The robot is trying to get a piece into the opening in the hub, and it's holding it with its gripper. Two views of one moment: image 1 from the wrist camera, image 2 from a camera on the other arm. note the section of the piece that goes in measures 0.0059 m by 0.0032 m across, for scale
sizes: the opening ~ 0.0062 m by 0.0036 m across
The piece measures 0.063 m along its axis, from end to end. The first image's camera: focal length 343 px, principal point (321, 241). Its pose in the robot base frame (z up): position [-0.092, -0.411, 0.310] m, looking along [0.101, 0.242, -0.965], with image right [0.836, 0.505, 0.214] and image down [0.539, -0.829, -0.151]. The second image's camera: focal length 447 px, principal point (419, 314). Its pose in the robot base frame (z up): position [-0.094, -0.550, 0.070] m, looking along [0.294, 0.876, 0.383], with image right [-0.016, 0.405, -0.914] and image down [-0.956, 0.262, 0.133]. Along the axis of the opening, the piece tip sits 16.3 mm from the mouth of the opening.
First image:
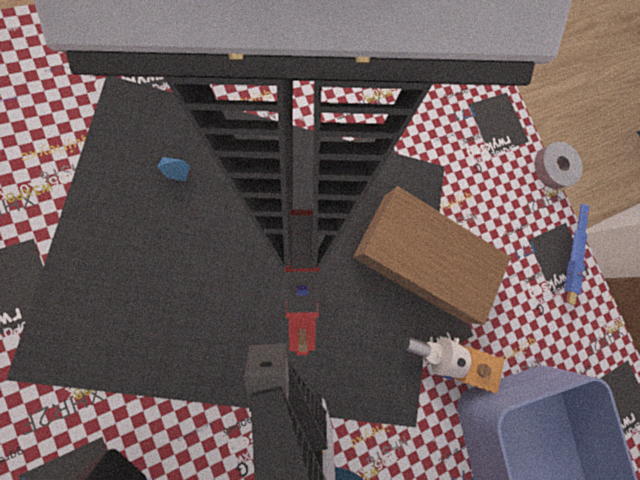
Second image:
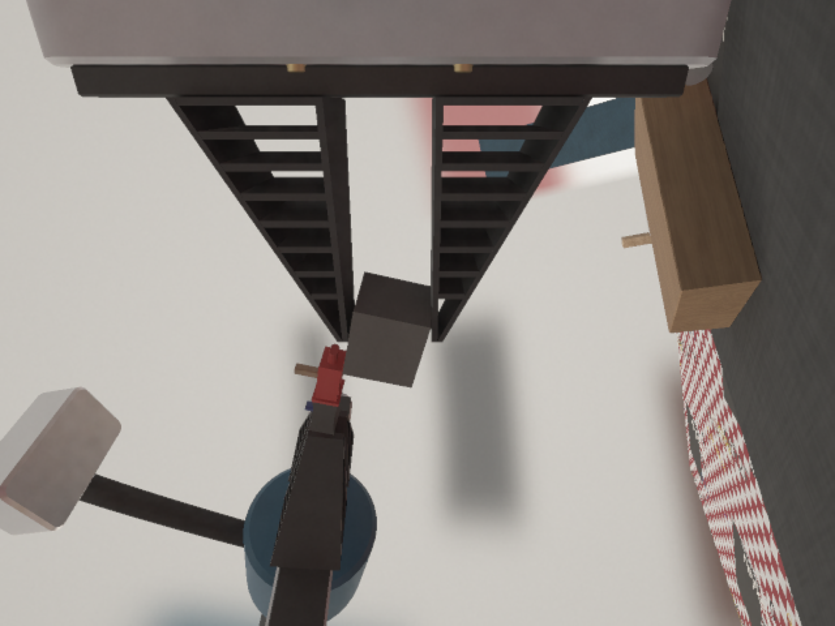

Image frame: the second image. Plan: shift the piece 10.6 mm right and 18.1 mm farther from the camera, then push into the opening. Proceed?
No. That move goes the wrong way. Swing the piece's tail end 2° closer to the camera, pivoting on its tip. Move the piece 10.6 mm right and 18.1 mm closer to the camera. Then push it straight in.
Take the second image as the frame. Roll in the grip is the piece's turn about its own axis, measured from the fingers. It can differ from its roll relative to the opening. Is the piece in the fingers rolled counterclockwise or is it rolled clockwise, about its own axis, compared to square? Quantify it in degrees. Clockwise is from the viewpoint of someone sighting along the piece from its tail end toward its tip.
5° counterclockwise
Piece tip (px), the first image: (302, 352)
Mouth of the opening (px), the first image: (266, 363)
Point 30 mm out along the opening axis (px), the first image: (260, 311)
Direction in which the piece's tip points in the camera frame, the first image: [-0.02, 0.91, 0.41]
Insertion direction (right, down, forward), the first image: [0.01, 0.91, 0.42]
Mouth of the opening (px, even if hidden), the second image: (366, 358)
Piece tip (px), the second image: (334, 349)
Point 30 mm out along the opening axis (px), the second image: (352, 418)
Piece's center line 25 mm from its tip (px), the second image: (328, 393)
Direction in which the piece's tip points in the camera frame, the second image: [0.22, -0.74, -0.64]
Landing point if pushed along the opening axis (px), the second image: (339, 314)
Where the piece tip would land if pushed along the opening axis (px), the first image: (303, 380)
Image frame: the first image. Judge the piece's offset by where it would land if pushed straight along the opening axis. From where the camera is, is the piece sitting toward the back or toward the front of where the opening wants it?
front
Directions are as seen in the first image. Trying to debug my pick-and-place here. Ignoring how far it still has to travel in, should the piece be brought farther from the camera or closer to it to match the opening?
Farther
